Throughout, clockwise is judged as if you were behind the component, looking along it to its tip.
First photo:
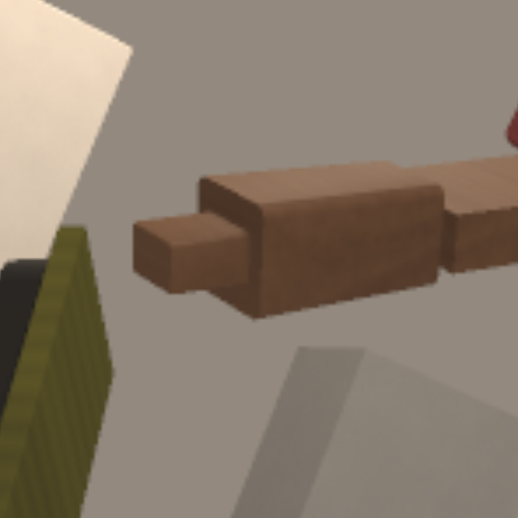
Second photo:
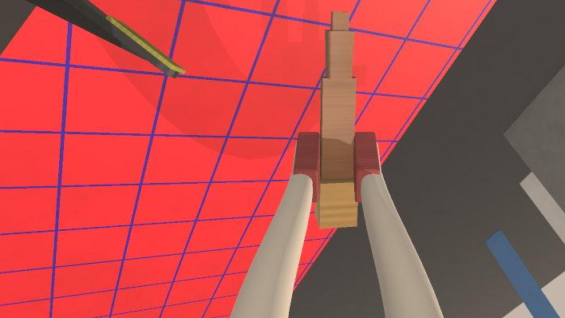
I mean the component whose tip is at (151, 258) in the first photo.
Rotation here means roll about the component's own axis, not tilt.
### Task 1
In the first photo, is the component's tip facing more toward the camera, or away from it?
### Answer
Toward

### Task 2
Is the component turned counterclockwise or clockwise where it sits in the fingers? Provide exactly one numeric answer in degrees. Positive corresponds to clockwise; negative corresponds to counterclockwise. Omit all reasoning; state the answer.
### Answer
+11
